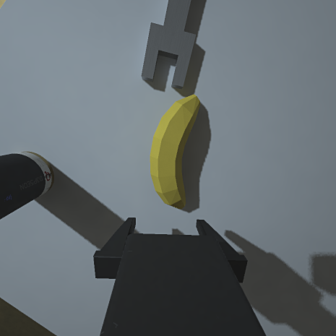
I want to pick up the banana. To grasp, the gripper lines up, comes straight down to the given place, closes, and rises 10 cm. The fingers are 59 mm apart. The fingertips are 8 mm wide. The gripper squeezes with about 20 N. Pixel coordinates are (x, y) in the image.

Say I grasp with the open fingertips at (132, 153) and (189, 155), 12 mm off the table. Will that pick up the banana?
Yes
